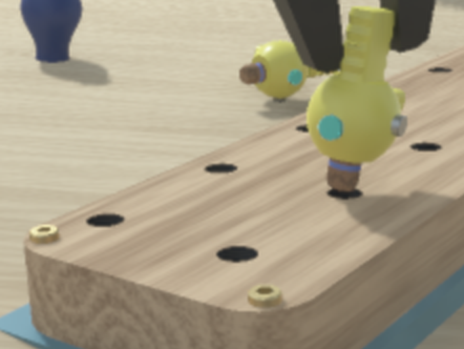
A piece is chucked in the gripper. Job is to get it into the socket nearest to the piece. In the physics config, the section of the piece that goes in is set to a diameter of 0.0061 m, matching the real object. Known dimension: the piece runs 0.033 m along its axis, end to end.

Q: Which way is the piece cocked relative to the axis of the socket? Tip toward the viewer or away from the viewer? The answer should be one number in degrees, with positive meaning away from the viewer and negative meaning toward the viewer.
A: -5

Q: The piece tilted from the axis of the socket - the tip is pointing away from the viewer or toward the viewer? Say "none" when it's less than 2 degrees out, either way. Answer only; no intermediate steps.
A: toward

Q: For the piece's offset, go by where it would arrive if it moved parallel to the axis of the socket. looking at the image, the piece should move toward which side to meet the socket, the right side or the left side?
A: the right side

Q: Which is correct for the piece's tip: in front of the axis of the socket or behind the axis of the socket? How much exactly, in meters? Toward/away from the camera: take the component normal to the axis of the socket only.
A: 0.0010 m in front

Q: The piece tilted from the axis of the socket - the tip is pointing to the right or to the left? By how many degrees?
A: 9 degrees left

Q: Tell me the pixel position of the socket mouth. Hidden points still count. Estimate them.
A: [344, 193]

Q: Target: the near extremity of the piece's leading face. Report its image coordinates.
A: [340, 190]

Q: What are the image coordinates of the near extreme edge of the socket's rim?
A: [344, 199]

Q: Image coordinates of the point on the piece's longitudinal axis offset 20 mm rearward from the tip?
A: [360, 81]

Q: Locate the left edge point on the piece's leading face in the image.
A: [328, 184]

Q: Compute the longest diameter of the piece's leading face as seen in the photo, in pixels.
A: 26

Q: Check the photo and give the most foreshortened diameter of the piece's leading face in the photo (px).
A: 6

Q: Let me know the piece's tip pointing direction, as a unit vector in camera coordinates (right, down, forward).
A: [-0.14, 0.95, 0.28]

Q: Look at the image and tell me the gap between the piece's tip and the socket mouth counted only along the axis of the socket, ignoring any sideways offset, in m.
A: 0.0015

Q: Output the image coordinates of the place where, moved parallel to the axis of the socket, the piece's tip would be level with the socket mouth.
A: [340, 194]
